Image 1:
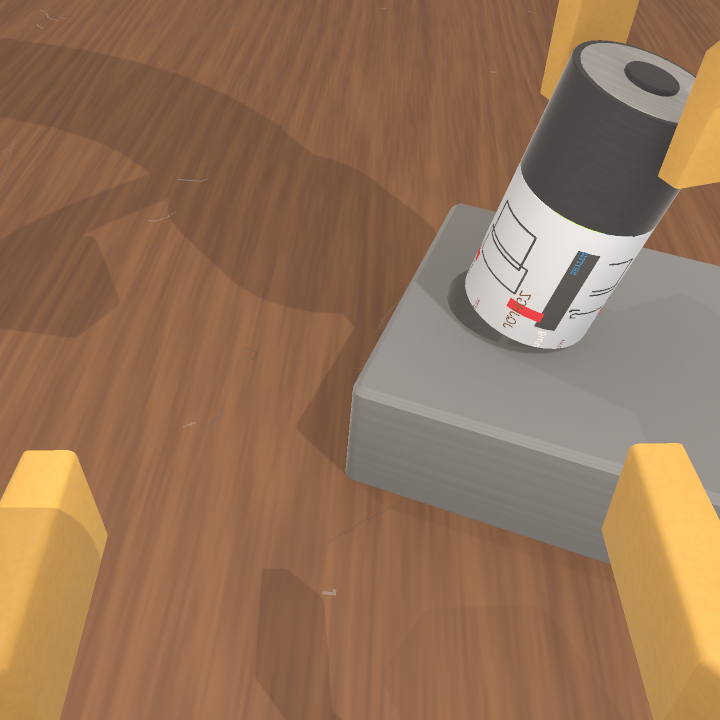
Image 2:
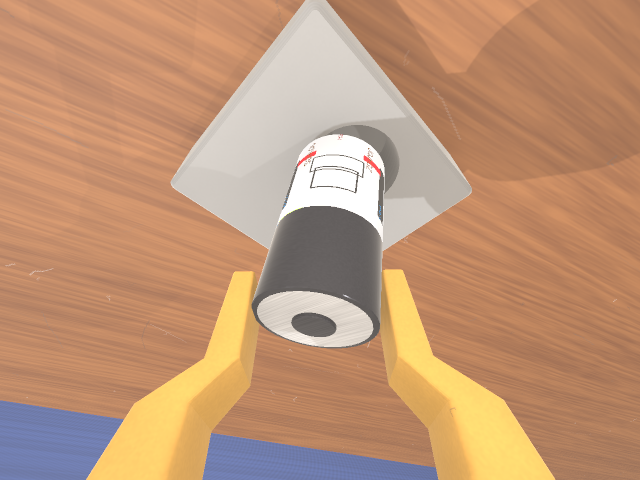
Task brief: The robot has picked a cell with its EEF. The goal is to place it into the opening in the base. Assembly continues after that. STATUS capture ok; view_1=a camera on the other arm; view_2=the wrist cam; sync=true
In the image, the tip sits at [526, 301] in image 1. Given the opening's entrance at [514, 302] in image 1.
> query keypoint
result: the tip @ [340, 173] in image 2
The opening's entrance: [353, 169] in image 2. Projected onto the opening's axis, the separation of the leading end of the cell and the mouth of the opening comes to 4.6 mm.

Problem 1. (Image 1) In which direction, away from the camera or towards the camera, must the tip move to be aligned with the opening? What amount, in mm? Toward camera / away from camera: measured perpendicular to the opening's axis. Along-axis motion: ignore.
4.8 mm away
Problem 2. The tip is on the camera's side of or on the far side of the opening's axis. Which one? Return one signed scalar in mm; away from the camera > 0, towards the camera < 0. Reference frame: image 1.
-4.8
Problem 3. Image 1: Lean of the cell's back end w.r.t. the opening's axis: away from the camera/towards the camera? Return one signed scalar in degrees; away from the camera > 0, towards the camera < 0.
-1
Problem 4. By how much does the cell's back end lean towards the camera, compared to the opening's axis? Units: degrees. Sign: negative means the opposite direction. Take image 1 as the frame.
1
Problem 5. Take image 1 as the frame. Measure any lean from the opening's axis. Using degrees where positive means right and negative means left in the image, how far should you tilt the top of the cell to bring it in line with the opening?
-12°
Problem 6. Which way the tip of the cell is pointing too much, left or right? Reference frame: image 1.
It points too much to the left.
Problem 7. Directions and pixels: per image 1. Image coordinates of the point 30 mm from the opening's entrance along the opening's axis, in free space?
[539, 202]
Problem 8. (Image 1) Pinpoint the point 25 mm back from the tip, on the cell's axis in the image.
[570, 224]
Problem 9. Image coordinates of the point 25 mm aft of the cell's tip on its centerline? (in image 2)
[331, 221]
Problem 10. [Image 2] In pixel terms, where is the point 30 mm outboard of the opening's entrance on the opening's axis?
[361, 216]
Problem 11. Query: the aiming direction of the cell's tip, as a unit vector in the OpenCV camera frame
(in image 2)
[0.15, -0.76, 0.64]
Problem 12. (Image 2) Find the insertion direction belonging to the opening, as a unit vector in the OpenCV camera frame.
[-0.01, -0.67, 0.74]
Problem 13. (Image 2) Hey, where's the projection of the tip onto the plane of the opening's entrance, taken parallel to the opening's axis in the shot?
[339, 167]
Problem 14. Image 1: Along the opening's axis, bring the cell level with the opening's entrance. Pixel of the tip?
[522, 316]
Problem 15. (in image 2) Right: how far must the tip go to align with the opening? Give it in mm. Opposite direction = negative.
5.3
